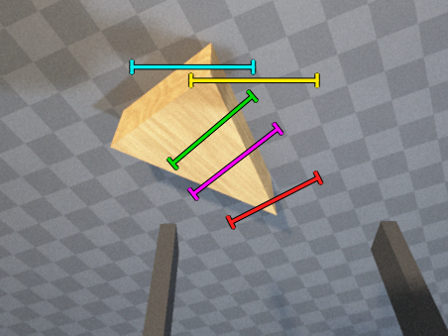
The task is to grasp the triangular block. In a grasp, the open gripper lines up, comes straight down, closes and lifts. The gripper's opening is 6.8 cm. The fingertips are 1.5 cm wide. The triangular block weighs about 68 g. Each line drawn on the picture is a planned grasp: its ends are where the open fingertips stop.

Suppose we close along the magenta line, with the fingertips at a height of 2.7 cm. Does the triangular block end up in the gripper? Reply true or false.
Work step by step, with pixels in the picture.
Open fingertips: (193, 194) and (277, 128)
Way in: clear.
The fingers overlap it by 0.5 cm from their tips.
Width at the pads: 3.6 cm
Once gripped, the pads press on it about 20° from head-on.
Weight: about 68 g
Center of mass: (204, 132), 2.1 cm horizontally from the middle of where it's gripped
The pads can hold that.
Answer: true
